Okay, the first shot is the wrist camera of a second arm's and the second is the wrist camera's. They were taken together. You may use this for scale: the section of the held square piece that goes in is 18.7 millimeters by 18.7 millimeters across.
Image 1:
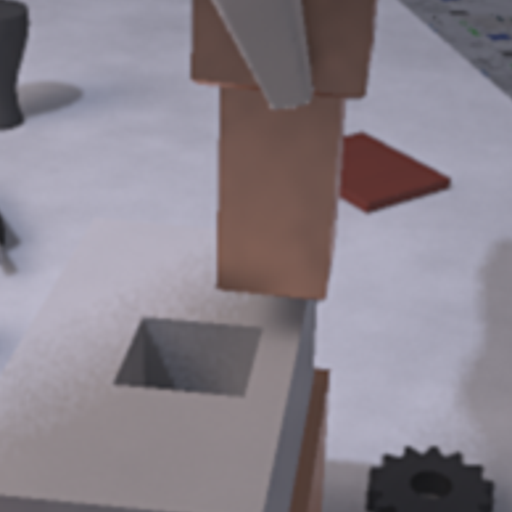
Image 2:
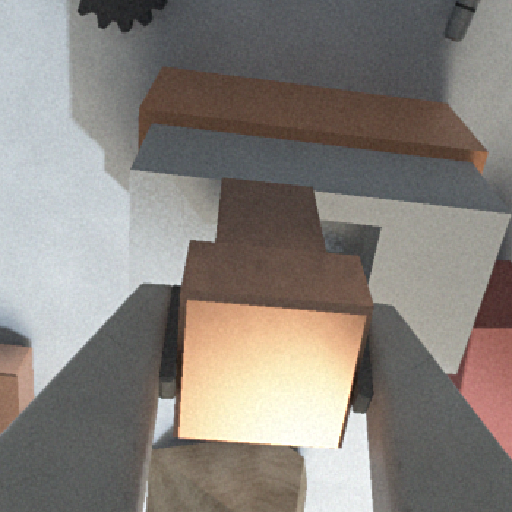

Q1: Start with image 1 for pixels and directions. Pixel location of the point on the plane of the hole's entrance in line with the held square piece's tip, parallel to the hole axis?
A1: (276, 310)

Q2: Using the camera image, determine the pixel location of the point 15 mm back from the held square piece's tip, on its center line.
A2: (281, 193)

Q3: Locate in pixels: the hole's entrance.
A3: (190, 354)

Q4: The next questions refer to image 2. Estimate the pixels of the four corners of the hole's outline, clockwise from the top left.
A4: (288, 216), (381, 226), (363, 305), (276, 296)

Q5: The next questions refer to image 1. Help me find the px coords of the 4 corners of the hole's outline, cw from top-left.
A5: (142, 316), (263, 327), (244, 397), (111, 385)

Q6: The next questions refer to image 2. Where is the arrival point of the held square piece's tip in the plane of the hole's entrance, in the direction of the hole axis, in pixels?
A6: (262, 207)

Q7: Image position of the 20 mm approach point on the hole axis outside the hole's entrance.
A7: (335, 308)

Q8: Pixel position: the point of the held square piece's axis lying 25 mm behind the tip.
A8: (264, 279)

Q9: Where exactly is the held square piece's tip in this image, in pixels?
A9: (262, 222)

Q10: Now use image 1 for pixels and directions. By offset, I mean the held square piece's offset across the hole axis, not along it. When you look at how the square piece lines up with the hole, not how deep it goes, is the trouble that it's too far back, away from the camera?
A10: Yes

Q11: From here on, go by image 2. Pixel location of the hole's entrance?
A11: (327, 262)

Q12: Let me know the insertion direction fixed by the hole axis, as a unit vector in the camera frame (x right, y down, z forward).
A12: [-0.02, -0.53, 0.85]

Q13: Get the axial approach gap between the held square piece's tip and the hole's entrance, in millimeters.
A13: 8.0

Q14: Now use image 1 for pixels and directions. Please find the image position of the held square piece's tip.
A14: (277, 271)

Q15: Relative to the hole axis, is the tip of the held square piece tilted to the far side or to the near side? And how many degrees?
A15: 0.8° to the far side
